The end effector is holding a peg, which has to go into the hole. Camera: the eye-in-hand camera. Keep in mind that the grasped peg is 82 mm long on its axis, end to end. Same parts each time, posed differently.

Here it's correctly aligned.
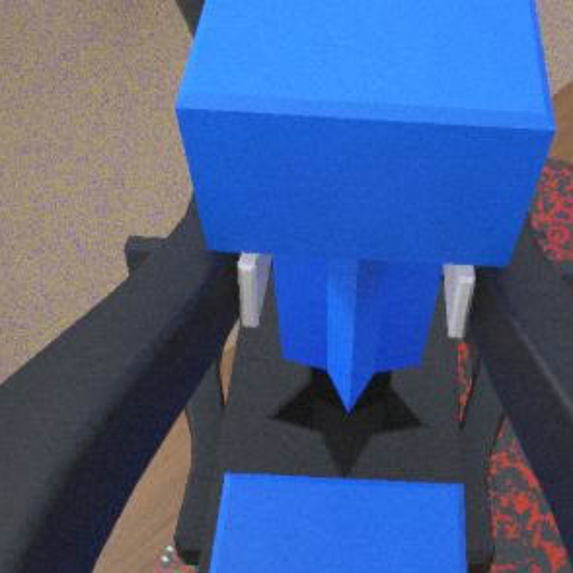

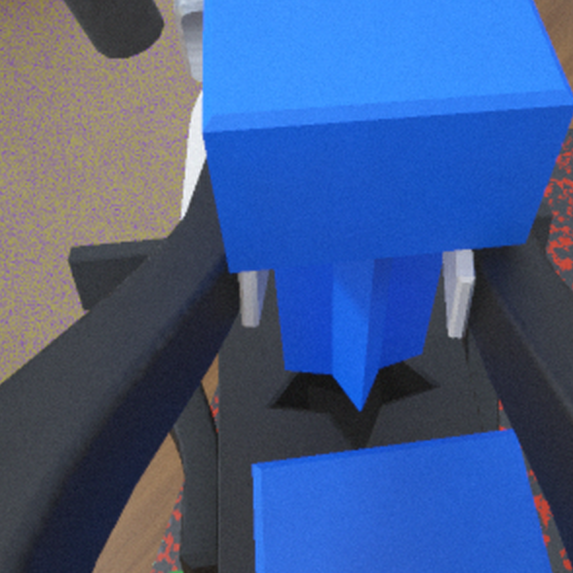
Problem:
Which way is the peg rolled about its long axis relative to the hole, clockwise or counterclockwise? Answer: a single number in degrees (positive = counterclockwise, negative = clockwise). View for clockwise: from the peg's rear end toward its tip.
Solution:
0

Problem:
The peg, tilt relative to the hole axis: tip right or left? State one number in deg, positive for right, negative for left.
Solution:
0
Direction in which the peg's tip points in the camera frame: [-0.05, 0.66, 0.75]

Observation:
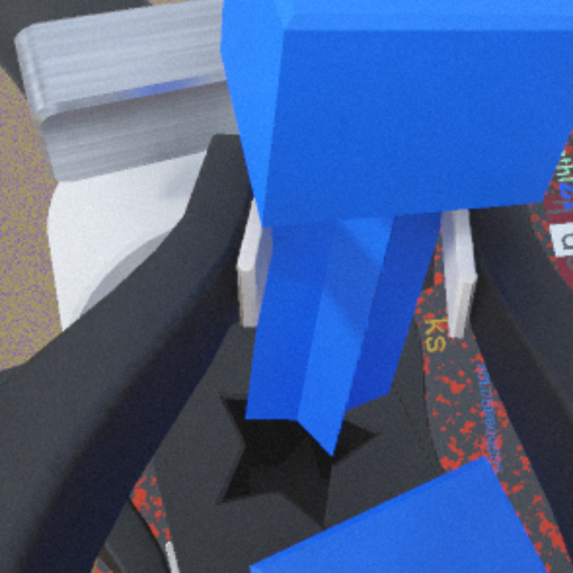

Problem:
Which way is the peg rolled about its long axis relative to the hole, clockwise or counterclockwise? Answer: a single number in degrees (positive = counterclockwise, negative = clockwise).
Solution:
-9

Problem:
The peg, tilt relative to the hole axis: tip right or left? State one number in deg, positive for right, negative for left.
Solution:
-5
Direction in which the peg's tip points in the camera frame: [-0.18, 0.79, 0.59]

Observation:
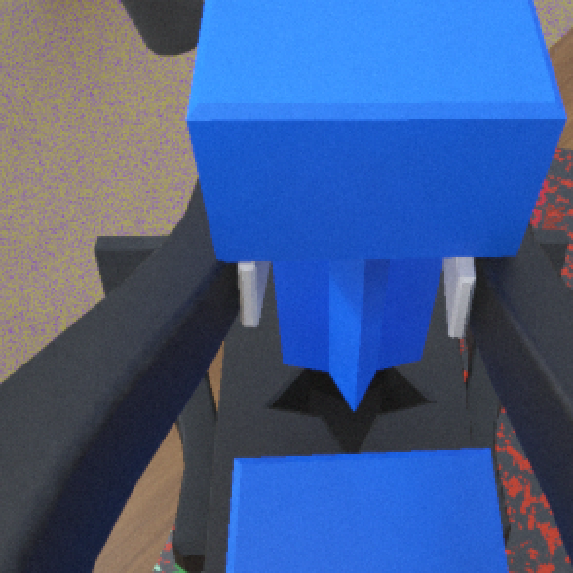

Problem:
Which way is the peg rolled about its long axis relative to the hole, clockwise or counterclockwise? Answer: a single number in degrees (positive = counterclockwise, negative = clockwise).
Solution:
0

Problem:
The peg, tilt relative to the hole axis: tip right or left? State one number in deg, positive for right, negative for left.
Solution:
0
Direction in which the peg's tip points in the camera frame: [-0.06, 0.66, 0.75]

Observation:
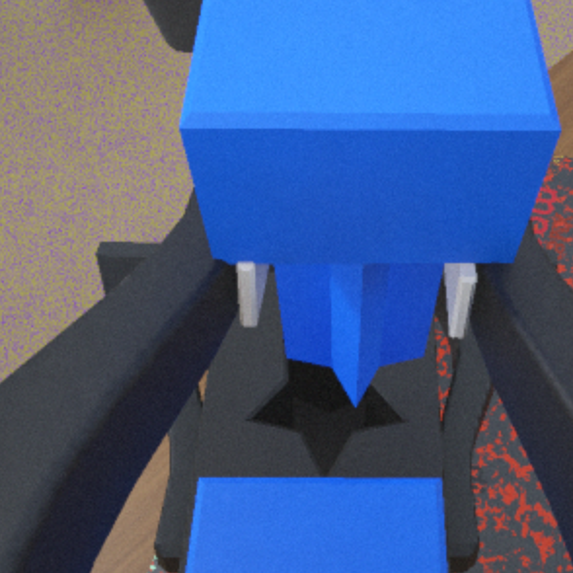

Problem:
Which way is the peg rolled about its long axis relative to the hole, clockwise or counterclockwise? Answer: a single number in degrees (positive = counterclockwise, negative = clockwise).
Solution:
1

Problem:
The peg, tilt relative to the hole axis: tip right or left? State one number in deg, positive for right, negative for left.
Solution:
1
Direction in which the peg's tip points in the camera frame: [-0.05, 0.64, 0.77]

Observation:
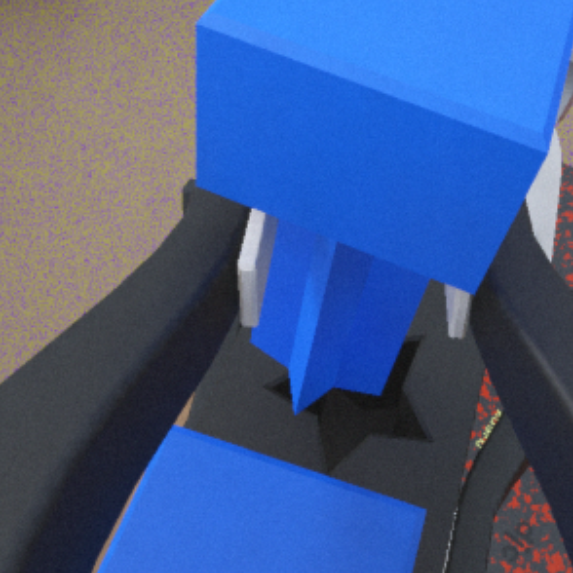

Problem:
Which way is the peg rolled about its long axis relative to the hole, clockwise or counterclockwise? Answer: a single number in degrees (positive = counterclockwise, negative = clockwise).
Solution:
-2

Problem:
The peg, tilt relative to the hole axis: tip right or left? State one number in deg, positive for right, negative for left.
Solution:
-7
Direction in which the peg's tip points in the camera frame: [-0.18, 0.68, 0.71]
